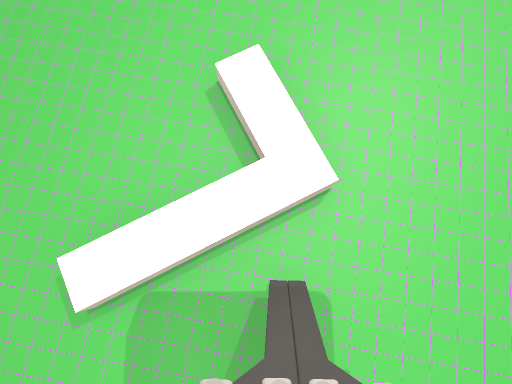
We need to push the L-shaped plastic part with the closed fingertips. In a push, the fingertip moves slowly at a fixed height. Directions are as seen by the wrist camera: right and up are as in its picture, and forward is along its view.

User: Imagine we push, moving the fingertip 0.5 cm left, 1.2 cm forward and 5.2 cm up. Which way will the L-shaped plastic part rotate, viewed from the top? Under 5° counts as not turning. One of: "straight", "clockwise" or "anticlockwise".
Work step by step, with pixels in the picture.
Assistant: The push goes from [286, 292] to [270, 155].
In the picture, it goes mostly up.
The center of mass is at [222, 183].
The push's line passes right of the center of mass.
Pushing up, right of the center of mass, turns it counterclockwise.
Answer: anticlockwise
